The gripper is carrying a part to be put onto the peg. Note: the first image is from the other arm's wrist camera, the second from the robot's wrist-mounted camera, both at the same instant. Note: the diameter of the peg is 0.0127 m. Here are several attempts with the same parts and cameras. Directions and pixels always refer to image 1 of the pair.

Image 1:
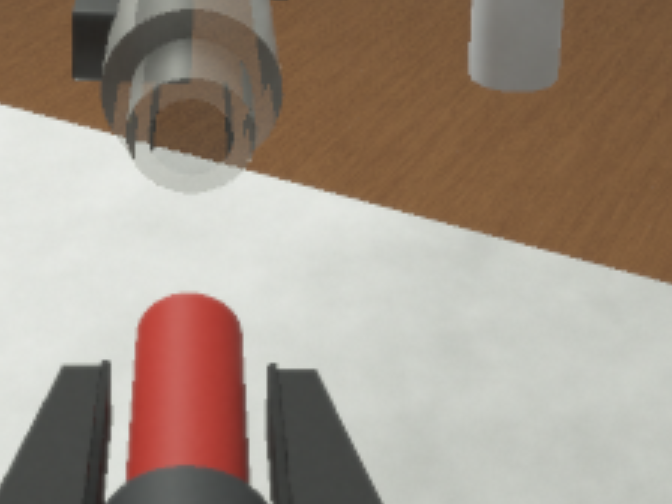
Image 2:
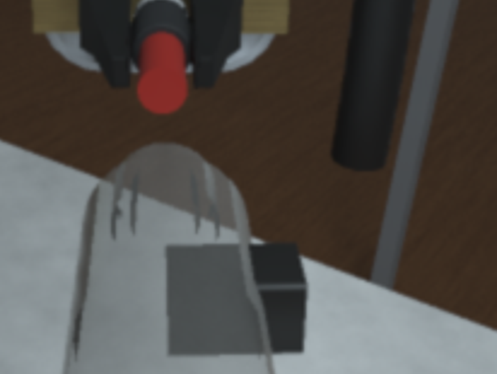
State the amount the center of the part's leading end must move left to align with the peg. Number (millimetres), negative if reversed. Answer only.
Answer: -0.1
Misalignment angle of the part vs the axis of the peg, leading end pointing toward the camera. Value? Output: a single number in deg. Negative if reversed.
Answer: 0.8
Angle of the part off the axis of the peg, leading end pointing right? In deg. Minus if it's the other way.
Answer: 0.0
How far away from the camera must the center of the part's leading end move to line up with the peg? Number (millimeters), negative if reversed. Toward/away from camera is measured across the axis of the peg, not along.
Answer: -1.9
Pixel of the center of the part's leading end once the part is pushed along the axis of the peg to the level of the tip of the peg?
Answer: (188, 348)
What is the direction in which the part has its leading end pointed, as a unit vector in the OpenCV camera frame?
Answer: [-0.03, 0.41, -0.91]

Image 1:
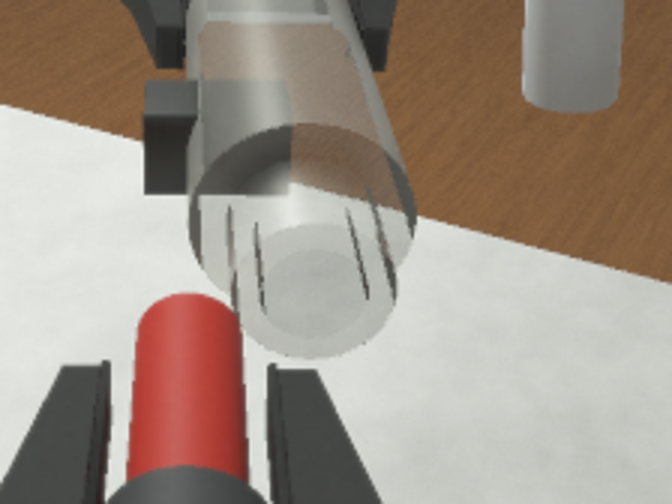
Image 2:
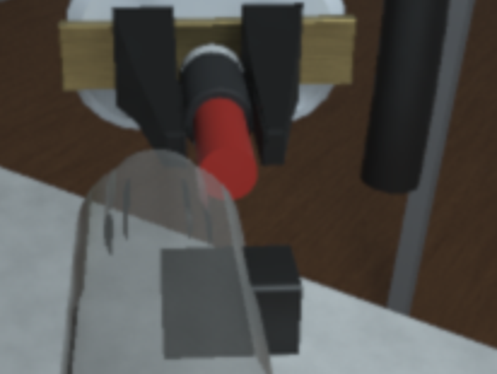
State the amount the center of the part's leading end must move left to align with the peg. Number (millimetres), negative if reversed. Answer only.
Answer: 15.6
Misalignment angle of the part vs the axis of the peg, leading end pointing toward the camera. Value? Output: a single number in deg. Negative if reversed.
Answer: -0.3
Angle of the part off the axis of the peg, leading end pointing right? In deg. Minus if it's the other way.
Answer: 0.8
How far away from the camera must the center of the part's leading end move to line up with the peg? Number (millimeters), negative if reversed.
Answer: -1.6
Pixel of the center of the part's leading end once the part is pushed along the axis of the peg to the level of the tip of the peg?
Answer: (320, 339)
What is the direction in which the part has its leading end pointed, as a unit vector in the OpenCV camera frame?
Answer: [-0.01, 0.43, -0.90]

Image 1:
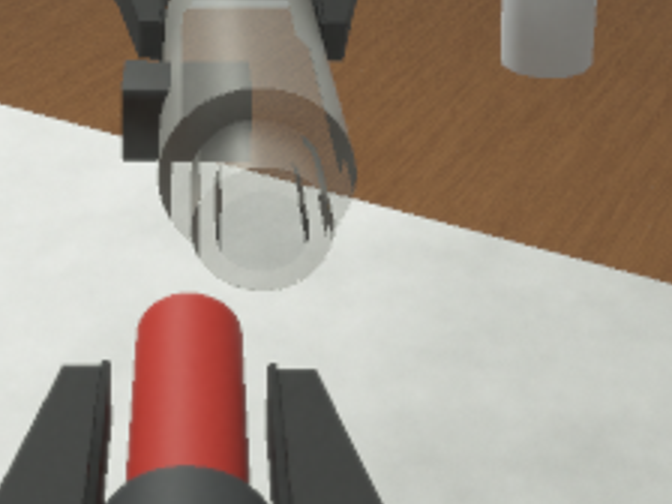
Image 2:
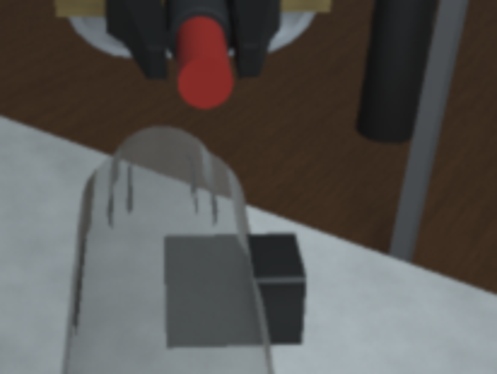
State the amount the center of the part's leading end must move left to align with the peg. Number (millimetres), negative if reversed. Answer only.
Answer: 10.2
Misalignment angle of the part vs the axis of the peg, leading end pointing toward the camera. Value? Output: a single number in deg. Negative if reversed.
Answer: 2.0
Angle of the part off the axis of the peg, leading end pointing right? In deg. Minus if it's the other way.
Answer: 0.5
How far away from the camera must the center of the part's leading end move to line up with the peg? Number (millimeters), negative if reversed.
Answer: -6.9
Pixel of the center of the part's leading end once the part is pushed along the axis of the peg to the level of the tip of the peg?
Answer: (276, 379)
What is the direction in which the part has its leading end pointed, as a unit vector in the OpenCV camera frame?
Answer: [-0.02, 0.39, -0.92]

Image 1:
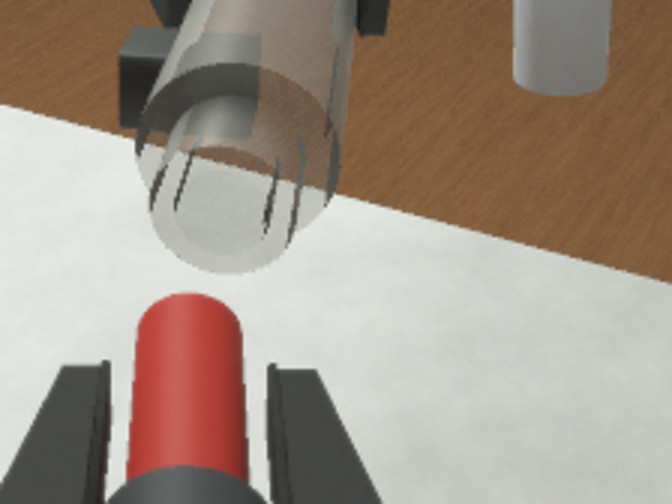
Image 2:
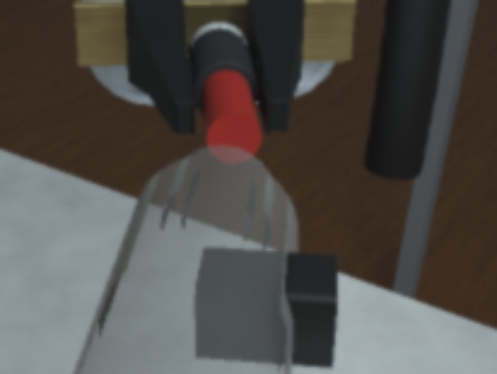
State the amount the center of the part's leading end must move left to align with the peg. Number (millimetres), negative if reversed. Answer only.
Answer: 4.4
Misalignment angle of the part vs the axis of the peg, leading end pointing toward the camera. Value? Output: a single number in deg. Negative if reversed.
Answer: 0.5
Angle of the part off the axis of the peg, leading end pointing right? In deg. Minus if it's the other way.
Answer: -9.2
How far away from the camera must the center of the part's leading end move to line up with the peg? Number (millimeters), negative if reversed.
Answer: 0.1
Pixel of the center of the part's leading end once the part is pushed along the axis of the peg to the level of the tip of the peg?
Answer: (225, 335)
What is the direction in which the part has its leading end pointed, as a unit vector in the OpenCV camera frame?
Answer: [-0.19, 0.41, -0.89]

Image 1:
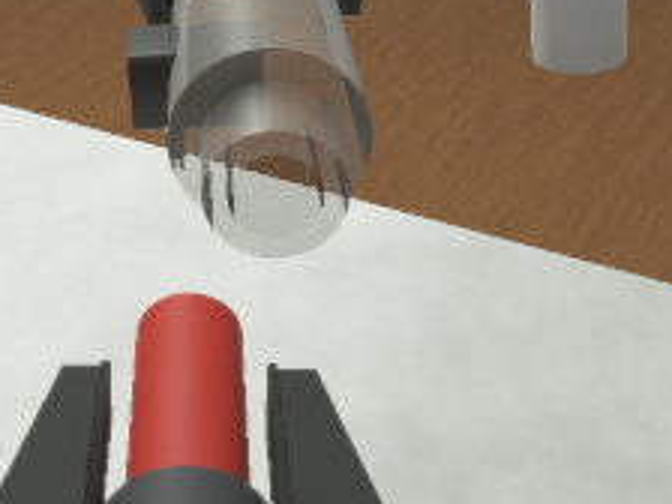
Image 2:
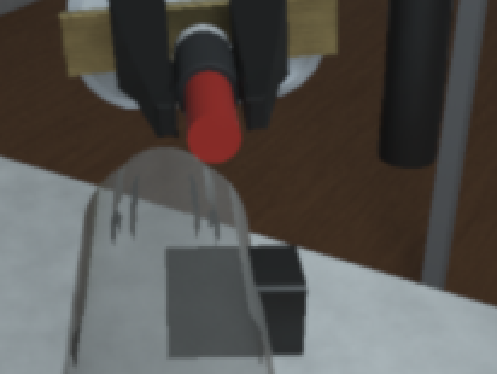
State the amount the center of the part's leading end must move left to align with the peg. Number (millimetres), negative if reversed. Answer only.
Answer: 12.1
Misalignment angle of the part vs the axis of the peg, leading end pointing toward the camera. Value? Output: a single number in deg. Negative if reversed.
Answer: 0.0
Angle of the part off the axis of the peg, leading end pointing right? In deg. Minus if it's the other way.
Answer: 0.0
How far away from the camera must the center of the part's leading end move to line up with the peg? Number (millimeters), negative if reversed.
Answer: 0.7
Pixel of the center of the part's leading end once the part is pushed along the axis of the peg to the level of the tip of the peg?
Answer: (290, 327)
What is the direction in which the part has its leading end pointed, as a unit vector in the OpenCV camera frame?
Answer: [-0.03, 0.42, -0.91]
